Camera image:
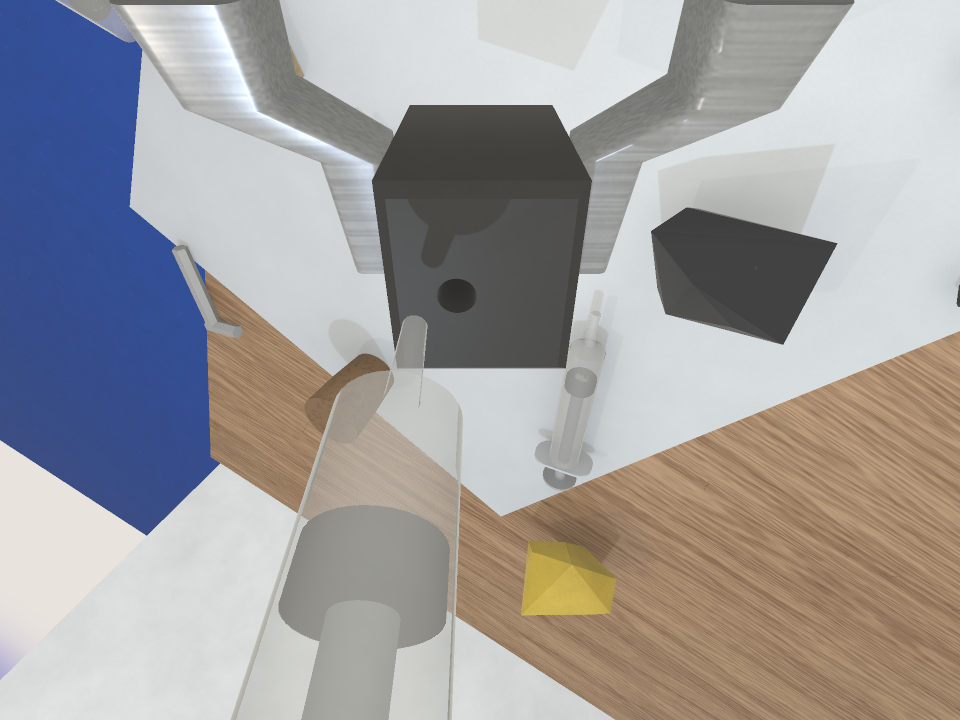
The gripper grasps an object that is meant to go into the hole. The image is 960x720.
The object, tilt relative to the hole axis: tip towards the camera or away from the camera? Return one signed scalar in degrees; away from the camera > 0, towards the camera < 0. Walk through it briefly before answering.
Tip at [414, 325]
30 mm back along its center line: [383, 504]
If it were straight, that would be at [383, 501]
The difference has a component of 3.2 px away from the camera
At about 6.13 px/mm, that's 3.2 / 6.13 = 0.5 mm
Its rear end leans asin(0.5 / 30) = 1° that way, so its tip points towards the camera
Final answer: -1
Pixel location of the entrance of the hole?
[456, 296]
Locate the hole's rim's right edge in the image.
[476, 298]
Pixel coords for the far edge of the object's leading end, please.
[414, 335]
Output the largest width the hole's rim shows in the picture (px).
40 px
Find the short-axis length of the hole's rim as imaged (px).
34 px
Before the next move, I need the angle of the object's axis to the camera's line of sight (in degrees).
36°
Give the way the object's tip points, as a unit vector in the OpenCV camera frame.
[0.00, -0.64, 0.77]
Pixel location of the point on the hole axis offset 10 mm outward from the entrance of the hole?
[454, 332]
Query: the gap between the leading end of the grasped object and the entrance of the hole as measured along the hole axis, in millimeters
9.8 mm
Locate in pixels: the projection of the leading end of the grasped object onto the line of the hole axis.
[454, 331]
